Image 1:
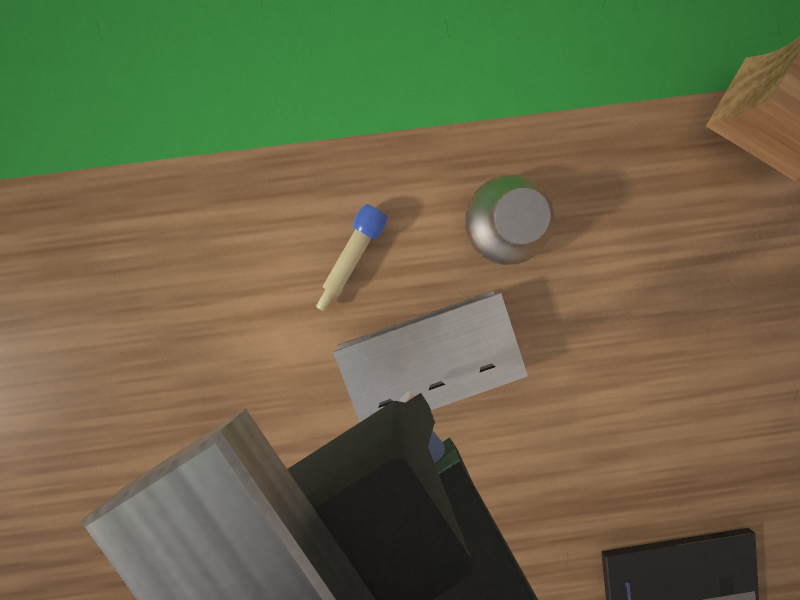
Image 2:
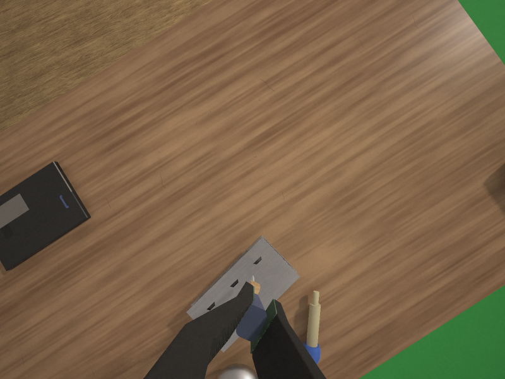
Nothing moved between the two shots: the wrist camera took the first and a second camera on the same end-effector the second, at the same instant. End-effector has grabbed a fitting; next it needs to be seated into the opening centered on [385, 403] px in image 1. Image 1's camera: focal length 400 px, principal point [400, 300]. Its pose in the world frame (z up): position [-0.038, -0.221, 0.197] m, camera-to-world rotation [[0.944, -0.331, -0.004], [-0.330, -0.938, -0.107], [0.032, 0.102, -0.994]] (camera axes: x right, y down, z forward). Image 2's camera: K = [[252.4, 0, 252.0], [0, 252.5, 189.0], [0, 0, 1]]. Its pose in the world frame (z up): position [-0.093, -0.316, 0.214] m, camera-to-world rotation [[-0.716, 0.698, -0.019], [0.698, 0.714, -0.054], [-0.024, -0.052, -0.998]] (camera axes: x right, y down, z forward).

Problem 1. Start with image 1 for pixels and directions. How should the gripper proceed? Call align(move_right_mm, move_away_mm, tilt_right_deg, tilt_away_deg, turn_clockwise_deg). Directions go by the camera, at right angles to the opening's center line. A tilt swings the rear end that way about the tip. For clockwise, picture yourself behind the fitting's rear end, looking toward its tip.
align(-9.0, 7.1, 0, 3, 22)
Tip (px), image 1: [405, 396]
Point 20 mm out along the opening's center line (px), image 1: [385, 420]
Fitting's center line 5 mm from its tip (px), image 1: [405, 399]
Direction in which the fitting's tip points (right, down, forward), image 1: [-0.03, -0.04, 1.00]
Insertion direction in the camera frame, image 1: [-0.03, -0.10, 0.99]
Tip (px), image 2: [251, 279]
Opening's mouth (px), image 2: [258, 260]
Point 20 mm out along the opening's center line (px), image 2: [258, 267]
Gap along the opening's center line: 12 mm
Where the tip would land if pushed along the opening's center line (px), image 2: [252, 274]
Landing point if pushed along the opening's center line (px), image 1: [404, 386]
